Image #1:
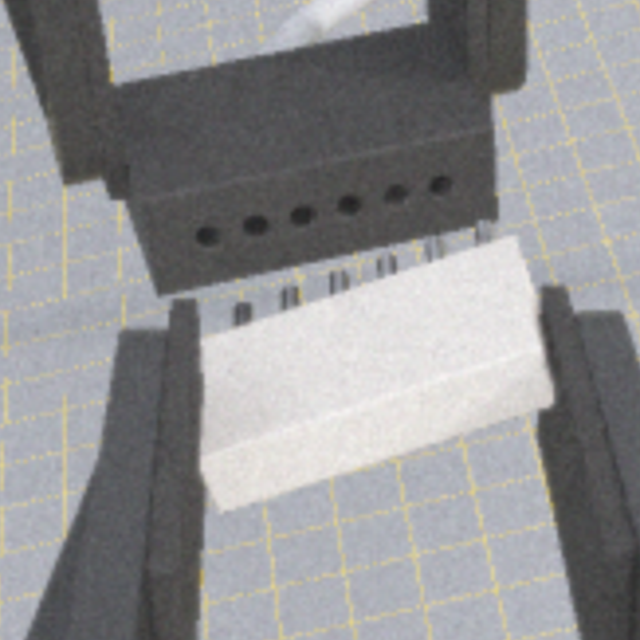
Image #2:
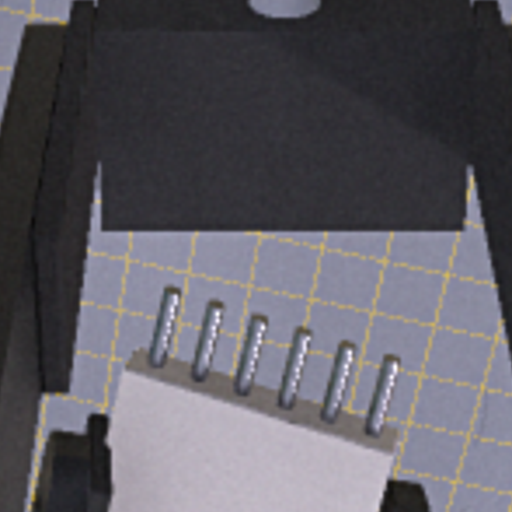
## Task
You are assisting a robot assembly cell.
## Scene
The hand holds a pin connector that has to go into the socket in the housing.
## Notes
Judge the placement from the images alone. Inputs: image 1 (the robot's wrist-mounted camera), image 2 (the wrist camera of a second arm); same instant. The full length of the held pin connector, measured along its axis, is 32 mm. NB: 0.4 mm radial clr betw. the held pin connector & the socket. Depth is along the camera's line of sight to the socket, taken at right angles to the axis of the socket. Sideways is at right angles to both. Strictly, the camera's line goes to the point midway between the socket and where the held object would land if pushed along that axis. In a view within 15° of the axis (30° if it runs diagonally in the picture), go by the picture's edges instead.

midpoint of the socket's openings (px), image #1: (326, 212)
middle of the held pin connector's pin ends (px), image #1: (362, 269)
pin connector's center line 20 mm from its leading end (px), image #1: (370, 366)
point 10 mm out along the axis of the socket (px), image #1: (351, 264)
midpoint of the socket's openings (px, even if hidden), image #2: (282, 201)
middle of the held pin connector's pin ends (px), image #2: (281, 324)
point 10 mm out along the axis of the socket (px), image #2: (281, 277)
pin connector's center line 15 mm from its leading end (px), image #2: (251, 441)
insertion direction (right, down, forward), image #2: [0.00, -0.87, -0.48]
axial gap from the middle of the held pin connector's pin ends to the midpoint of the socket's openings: 15 mm
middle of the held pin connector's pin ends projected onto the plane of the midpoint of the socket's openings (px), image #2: (283, 213)
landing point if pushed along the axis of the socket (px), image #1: (325, 193)
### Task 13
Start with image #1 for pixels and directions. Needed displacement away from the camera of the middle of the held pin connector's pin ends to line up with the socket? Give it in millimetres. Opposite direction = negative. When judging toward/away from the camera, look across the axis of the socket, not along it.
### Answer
2
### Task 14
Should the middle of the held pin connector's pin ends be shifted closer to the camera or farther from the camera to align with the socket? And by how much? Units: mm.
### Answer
2 mm farther
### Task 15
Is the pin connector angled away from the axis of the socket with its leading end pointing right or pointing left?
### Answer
right
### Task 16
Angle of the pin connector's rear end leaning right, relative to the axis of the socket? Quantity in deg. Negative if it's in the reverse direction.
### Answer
-9
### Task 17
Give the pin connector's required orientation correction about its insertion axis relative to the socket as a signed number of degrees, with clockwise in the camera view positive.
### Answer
14°
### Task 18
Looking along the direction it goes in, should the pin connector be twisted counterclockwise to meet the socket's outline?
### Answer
No.
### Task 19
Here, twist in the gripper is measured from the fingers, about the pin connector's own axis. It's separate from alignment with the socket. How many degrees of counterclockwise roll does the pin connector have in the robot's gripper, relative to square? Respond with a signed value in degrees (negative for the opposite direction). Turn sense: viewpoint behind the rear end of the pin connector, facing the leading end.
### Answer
18
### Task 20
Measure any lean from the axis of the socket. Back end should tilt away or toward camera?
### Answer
away
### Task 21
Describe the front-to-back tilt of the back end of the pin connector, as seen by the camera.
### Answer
Leaning toward the camera
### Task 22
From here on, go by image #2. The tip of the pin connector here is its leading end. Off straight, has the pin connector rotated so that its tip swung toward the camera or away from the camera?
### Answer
Away from the camera
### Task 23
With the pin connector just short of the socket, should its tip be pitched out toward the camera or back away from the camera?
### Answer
Out toward the camera
